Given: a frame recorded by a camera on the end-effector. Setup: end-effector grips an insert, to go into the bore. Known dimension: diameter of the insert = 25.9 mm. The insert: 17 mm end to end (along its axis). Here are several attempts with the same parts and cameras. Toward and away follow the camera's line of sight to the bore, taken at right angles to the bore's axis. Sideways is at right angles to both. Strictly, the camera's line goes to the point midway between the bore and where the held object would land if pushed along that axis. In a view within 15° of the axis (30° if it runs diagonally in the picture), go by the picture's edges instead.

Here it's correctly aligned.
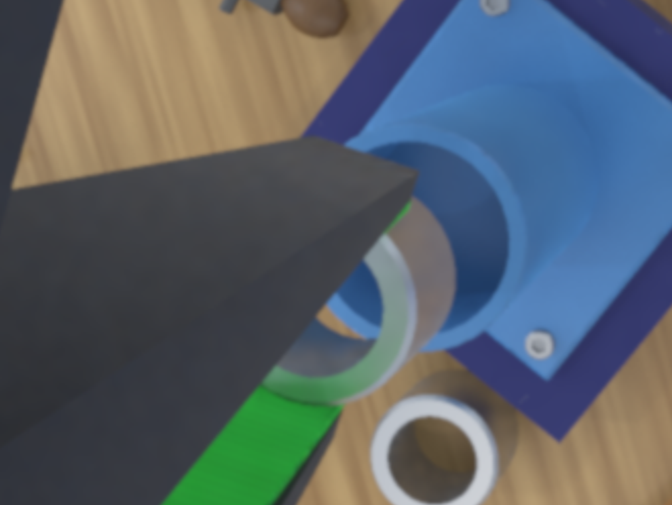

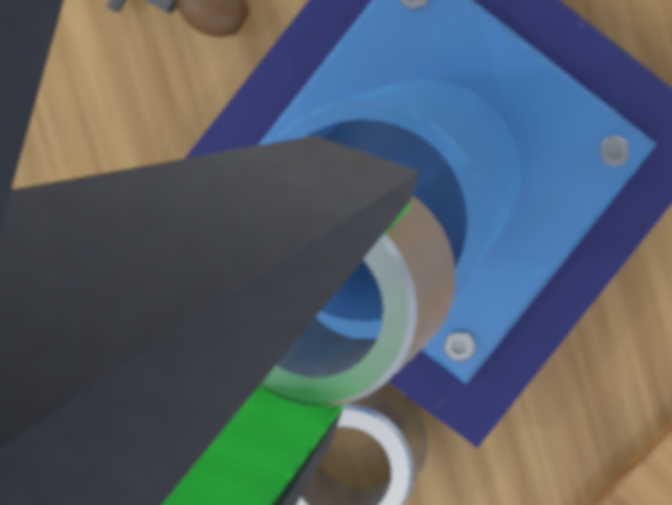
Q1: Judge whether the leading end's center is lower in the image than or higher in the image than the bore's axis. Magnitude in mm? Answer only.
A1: lower, 4.6 mm
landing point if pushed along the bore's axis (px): [383, 252]

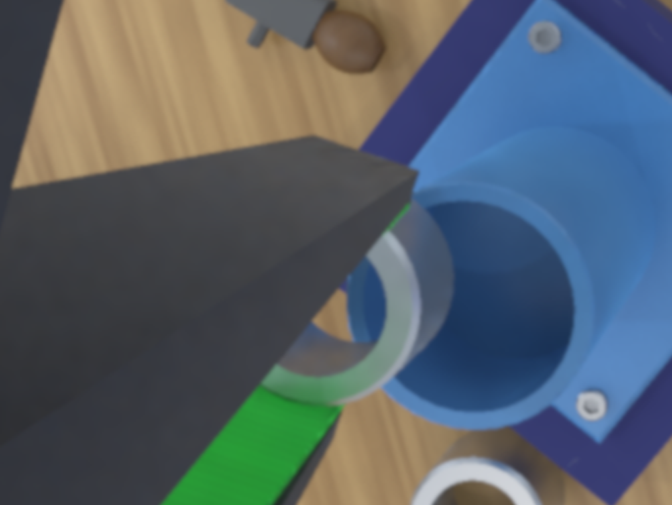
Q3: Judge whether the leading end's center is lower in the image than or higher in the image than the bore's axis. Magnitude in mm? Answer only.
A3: higher, 4.9 mm
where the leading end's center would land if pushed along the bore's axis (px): [368, 269]

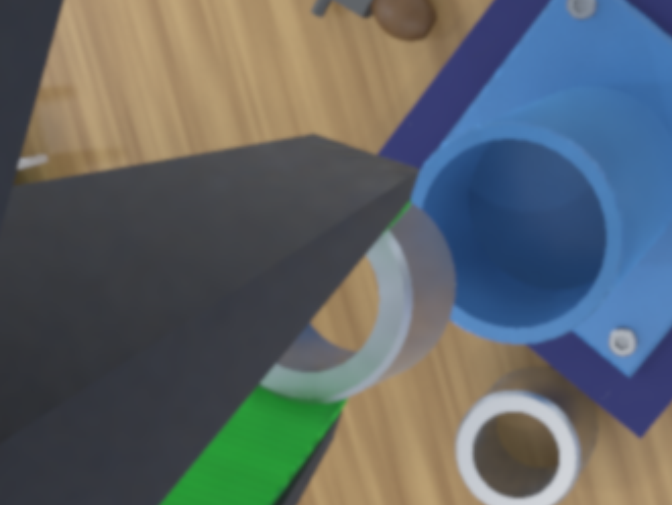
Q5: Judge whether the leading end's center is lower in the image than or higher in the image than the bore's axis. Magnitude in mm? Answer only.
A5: lower, 1.2 mm
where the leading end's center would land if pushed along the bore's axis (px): [434, 239]

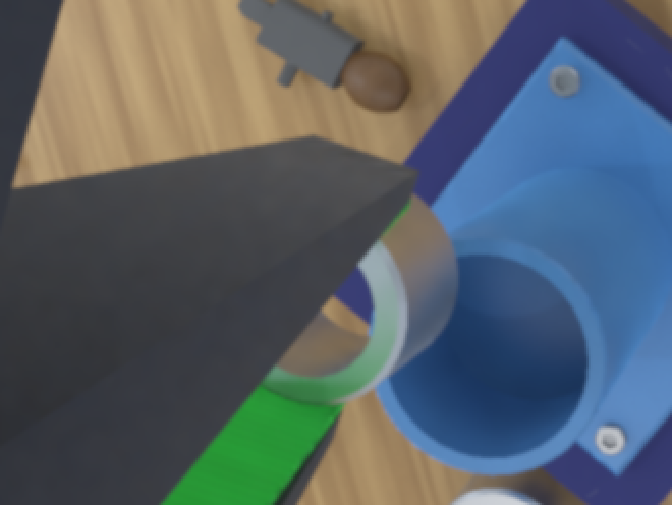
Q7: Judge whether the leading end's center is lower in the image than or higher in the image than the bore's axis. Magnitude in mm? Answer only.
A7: higher, 14.3 mm
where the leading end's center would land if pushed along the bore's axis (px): [391, 254]

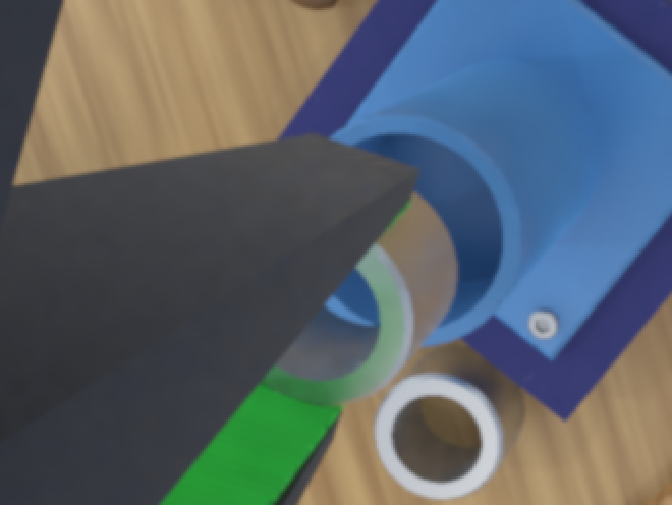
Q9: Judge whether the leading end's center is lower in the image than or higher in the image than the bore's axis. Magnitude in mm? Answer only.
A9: 0.0 mm
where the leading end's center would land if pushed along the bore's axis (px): [403, 233]

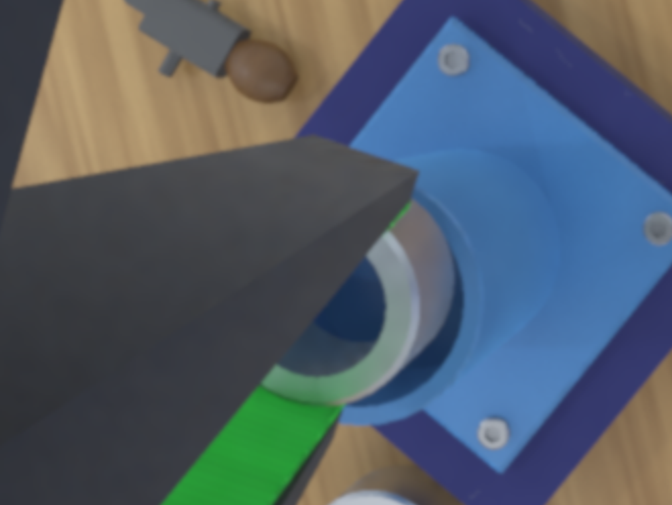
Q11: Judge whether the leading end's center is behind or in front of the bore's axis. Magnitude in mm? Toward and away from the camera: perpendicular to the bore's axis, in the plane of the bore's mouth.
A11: in front, 2.3 mm
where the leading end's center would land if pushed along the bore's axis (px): [364, 274]

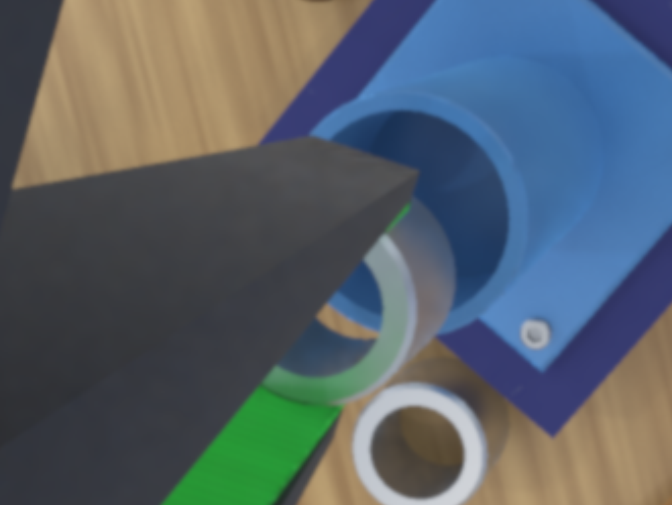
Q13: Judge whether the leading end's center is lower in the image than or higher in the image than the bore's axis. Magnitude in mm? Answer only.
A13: lower, 6.5 mm
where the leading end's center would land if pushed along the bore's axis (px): [379, 261]
